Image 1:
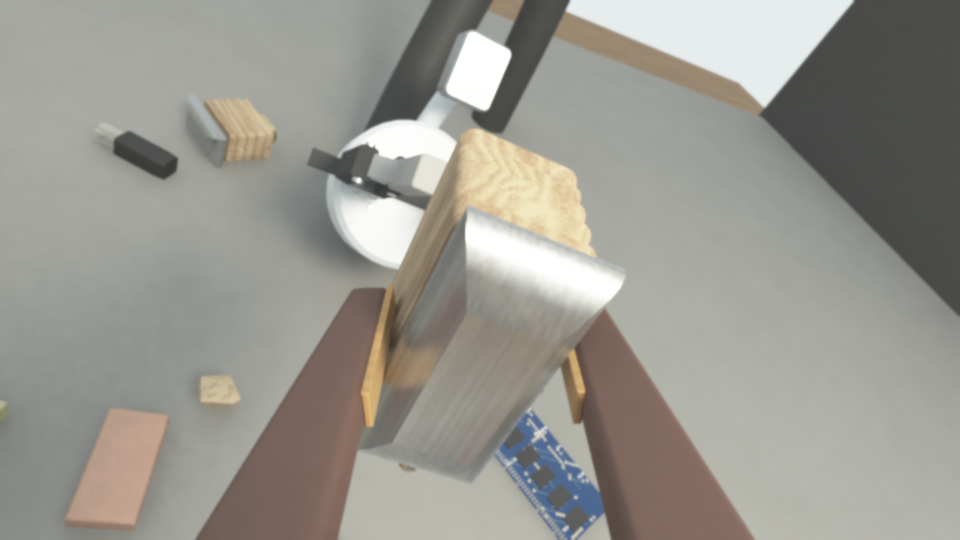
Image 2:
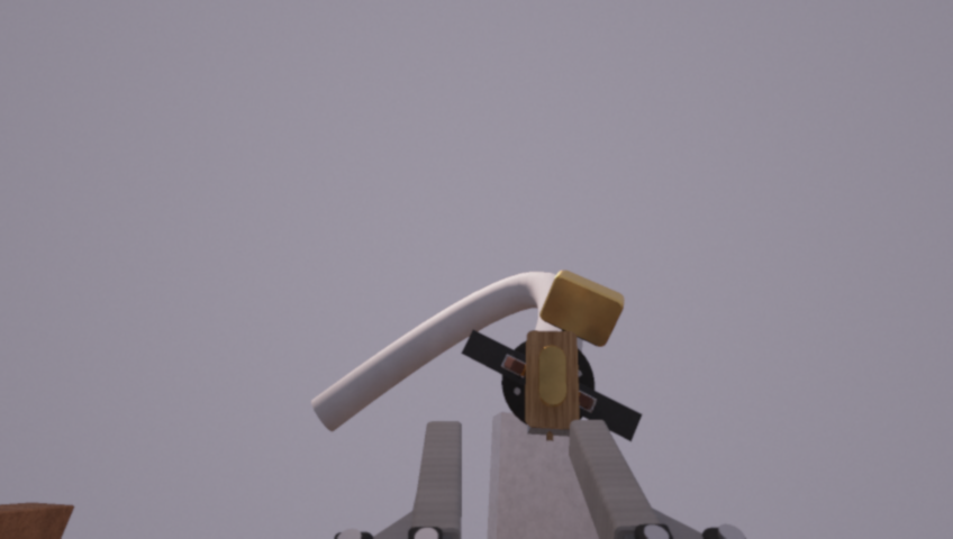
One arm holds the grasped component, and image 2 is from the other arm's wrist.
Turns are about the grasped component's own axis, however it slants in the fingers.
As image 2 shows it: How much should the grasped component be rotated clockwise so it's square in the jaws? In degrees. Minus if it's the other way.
24
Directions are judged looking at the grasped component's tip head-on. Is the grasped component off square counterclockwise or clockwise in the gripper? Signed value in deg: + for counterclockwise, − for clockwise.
24
